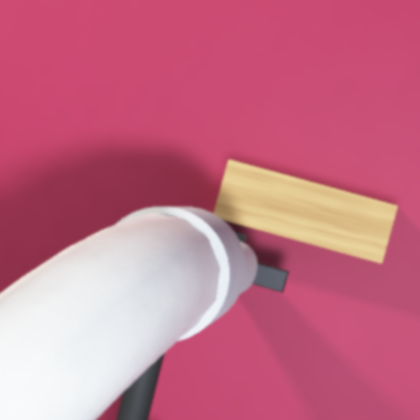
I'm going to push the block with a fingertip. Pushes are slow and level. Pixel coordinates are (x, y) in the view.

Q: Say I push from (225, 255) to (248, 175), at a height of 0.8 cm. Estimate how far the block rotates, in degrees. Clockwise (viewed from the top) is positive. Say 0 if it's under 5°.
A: 32

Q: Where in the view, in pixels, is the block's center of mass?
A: (306, 211)
